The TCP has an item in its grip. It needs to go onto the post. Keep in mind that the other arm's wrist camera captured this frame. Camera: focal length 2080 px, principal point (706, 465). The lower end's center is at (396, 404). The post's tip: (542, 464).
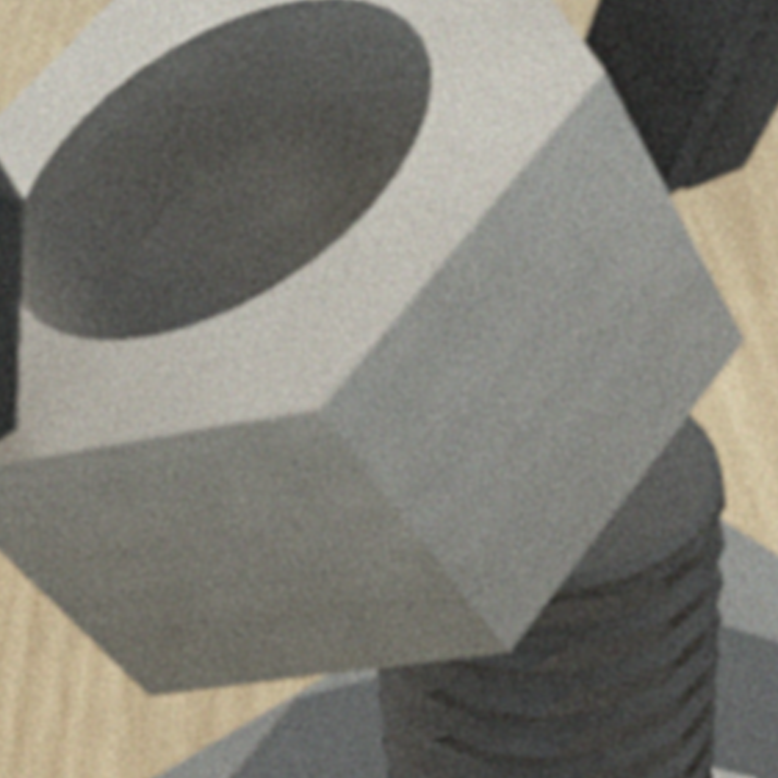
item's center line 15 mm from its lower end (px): (269, 230)
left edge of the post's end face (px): (371, 473)
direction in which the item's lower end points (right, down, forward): [0.35, 0.61, 0.71]
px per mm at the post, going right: 15.7
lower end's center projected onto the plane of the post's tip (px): (406, 517)
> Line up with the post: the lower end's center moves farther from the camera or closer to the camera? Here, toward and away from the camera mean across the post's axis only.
farther
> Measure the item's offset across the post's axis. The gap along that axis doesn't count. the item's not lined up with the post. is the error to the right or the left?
to the left
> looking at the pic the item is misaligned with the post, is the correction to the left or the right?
to the right
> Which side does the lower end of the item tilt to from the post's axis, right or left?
right
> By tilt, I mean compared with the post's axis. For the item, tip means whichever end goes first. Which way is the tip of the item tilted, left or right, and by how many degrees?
Right, 23 degrees
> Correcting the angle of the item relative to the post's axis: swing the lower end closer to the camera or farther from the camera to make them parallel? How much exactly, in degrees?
9° closer
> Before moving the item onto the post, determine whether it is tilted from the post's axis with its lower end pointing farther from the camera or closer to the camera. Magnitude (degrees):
9° farther
